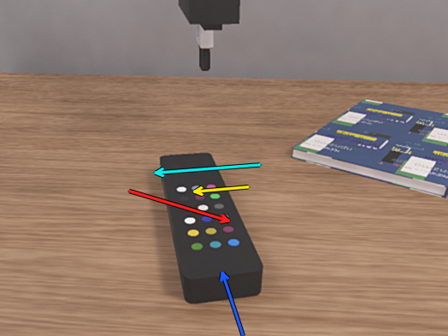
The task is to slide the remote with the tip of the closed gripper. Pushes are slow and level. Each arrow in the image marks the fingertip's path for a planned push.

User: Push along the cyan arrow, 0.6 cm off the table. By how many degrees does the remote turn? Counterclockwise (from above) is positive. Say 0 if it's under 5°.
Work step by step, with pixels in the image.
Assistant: The push goes from (259, 164) to (155, 172).
In the image, it goes mostly left.
The center of mass is at (200, 211).
The push's line passes above the center of mass.
Pushing left, above the center of mass, turns it counterclockwise.
Answer: 28
